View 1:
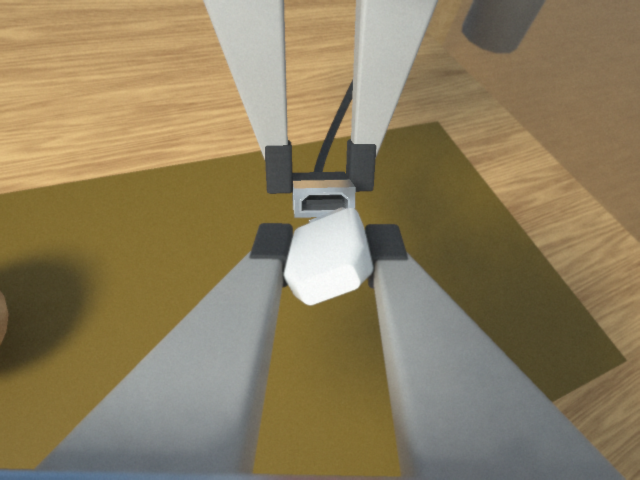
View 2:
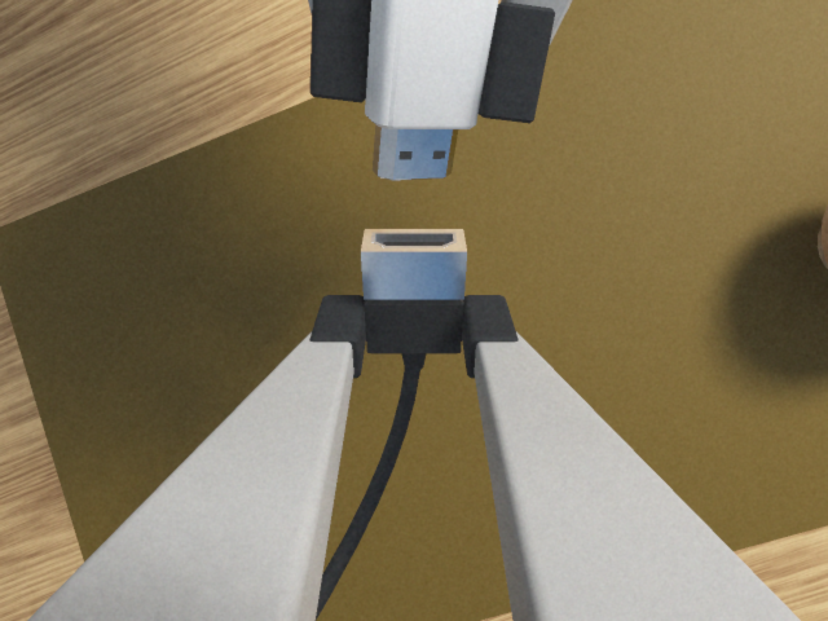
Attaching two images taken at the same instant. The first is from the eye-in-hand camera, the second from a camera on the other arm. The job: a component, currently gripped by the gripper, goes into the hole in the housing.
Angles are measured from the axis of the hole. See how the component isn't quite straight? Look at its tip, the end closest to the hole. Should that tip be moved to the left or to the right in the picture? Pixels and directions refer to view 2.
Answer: Right
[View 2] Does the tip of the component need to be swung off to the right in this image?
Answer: Yes.
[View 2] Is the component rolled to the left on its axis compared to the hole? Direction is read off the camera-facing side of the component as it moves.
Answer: no
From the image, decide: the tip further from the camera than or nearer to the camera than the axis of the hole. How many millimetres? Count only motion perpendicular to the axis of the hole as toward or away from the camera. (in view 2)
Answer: further, 1.9 mm
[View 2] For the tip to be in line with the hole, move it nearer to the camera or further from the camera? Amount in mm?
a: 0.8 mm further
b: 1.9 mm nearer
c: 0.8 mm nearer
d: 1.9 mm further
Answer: b
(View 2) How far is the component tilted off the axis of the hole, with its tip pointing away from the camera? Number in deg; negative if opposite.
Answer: 0
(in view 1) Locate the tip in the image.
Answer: (328, 220)
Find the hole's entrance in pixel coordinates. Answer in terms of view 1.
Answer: (324, 202)
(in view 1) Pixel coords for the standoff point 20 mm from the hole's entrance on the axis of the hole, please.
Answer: (332, 223)
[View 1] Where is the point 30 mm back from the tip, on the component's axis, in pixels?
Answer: (328, 265)
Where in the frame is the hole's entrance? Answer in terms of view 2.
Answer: (414, 239)
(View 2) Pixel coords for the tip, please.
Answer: (414, 175)
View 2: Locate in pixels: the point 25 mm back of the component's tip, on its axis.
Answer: (434, 11)
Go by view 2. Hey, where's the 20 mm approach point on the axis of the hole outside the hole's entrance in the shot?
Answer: (414, 128)
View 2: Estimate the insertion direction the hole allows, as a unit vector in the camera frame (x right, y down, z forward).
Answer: [0.00, 0.82, 0.57]
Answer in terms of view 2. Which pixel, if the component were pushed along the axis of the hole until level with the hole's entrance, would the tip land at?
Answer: (414, 235)
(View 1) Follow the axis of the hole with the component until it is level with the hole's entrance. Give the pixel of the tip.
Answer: (324, 208)
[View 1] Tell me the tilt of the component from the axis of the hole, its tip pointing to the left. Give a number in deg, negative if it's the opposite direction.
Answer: -6
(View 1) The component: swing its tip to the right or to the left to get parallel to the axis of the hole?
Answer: left
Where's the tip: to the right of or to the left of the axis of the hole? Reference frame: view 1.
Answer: left
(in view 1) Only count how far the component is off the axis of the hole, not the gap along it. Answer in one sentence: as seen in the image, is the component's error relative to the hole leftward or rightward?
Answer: Its error is leftward.
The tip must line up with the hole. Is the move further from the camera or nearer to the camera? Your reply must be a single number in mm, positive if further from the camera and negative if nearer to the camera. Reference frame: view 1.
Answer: -1.8
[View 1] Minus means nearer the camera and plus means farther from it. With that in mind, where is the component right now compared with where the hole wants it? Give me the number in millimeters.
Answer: +1.8 mm
